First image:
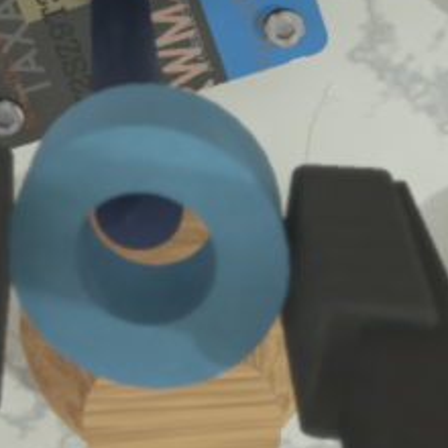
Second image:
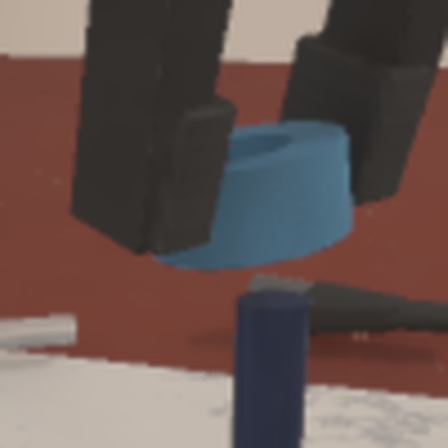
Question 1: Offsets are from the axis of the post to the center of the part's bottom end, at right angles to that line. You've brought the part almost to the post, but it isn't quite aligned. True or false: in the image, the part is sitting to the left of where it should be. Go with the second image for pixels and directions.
True

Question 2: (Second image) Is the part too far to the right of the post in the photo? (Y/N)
N

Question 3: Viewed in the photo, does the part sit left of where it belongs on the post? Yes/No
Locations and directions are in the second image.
Yes

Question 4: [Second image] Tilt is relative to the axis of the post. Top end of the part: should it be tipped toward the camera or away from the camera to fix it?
away

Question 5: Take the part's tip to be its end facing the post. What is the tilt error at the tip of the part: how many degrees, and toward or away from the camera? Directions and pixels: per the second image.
2° away from the camera

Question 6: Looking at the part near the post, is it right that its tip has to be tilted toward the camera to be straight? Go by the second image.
Yes

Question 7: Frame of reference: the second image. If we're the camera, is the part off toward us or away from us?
away from us

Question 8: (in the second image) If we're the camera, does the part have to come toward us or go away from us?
toward us

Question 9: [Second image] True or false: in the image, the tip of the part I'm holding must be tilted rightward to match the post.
False

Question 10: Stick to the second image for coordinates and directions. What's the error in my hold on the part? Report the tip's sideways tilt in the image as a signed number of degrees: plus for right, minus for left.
7°

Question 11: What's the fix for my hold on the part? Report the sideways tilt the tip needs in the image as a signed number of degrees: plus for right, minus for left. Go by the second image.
-7°
